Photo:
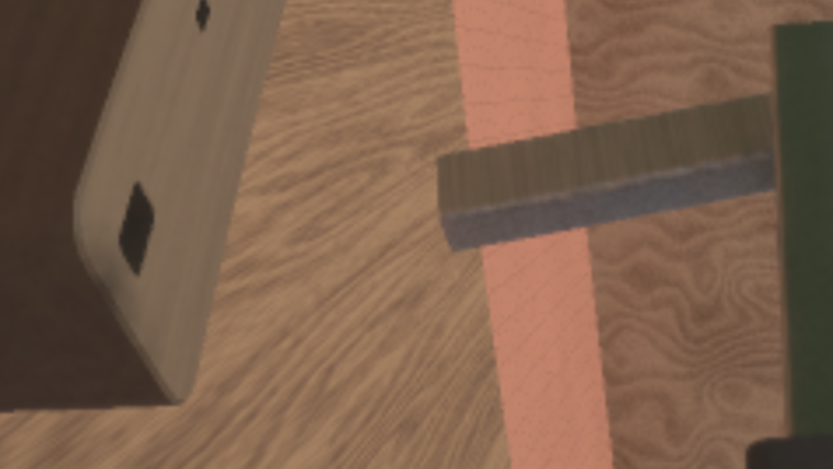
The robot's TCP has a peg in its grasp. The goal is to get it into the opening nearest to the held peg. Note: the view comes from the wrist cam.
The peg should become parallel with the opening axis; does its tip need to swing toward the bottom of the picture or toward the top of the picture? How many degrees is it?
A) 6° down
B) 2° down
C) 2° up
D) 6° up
D
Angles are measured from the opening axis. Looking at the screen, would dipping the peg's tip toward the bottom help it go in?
No
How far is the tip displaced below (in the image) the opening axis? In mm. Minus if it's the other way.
0.1
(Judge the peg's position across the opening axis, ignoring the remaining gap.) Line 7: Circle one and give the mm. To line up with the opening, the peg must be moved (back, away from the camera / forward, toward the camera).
Back, away from the camera, 3.2 mm
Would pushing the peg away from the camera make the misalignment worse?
No
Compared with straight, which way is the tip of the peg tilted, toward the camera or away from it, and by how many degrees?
Toward the camera, 4°
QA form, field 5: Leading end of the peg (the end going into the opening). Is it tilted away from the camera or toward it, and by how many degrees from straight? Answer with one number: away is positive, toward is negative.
-4°
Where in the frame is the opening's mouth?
(138, 228)
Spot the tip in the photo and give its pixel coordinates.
(444, 203)
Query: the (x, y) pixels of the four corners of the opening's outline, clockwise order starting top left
(137, 176), (157, 214), (139, 281), (117, 243)
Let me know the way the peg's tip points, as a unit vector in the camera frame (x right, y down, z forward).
[-0.98, 0.19, -0.08]
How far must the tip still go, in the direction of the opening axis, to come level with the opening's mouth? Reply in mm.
34.7 mm
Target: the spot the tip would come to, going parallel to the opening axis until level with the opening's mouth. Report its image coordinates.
(125, 231)
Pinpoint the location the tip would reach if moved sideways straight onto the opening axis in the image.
(451, 201)
